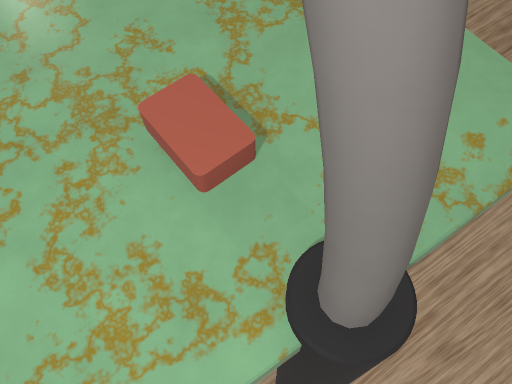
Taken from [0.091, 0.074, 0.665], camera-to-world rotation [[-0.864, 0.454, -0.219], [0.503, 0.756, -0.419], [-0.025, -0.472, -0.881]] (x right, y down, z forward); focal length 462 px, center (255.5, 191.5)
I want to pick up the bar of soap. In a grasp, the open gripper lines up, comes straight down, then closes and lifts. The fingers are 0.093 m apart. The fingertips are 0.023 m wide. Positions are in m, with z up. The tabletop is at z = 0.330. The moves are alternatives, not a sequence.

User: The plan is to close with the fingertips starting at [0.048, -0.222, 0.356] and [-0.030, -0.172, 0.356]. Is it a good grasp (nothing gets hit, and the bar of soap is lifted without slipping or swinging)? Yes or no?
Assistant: No

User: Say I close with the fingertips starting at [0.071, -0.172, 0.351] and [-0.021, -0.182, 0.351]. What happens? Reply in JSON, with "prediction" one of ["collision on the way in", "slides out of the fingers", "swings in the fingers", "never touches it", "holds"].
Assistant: {"prediction": "holds"}

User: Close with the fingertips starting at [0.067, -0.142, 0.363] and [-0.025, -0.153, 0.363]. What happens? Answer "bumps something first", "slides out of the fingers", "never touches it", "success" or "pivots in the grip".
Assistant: never touches it

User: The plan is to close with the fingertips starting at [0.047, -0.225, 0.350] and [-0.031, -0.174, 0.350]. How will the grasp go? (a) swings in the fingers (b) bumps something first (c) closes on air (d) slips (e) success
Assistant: d

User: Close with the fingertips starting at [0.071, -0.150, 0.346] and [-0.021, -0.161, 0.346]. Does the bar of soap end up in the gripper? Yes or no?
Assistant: Yes

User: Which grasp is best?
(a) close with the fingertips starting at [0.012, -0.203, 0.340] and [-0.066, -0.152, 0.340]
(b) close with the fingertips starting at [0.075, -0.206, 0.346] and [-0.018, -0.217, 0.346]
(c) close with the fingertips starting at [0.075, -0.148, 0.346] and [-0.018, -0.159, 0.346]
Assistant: (c)

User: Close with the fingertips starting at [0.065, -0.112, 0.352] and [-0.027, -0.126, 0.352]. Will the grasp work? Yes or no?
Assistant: Yes
